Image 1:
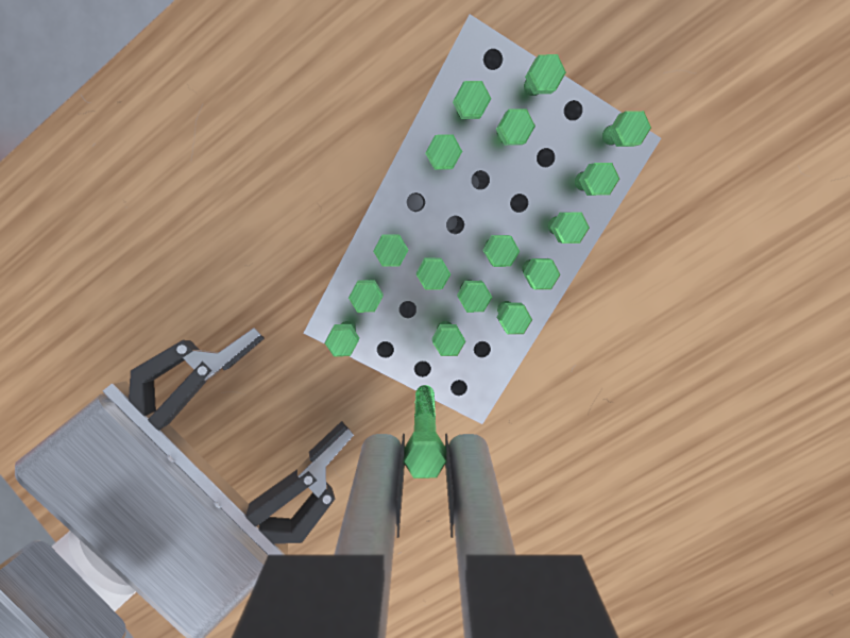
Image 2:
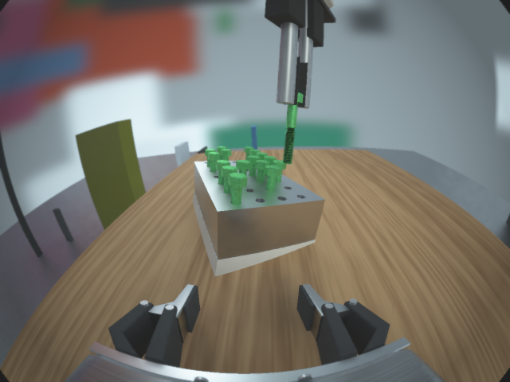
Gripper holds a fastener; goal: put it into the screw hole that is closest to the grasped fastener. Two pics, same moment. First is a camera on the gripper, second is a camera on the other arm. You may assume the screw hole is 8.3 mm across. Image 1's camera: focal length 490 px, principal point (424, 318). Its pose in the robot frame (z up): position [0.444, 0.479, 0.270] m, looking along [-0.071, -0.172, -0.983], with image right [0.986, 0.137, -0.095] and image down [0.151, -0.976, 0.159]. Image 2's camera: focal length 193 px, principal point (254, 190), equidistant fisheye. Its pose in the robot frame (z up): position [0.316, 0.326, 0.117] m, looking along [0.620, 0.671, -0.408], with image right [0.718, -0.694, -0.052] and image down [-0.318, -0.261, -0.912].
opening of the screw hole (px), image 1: (422, 369)
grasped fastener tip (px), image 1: (425, 393)
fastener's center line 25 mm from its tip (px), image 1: (425, 419)
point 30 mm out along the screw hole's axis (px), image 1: (424, 392)
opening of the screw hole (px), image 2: (282, 198)
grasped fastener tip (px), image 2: (287, 162)
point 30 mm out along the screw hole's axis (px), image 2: (287, 163)
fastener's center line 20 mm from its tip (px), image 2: (289, 137)
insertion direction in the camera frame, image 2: [-0.09, 0.93, 0.35]
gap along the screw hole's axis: 30.5 mm
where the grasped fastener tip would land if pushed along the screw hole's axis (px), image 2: (282, 198)
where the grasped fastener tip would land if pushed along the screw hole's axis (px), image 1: (422, 369)
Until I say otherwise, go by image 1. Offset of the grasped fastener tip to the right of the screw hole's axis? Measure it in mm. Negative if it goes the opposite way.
0.0
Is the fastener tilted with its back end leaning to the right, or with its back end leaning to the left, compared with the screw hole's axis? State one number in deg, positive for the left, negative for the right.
2
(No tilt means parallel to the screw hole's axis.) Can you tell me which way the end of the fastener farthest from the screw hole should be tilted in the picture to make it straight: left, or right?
Right
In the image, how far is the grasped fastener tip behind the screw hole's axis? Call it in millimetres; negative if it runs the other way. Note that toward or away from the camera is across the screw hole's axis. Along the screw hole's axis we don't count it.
0.0
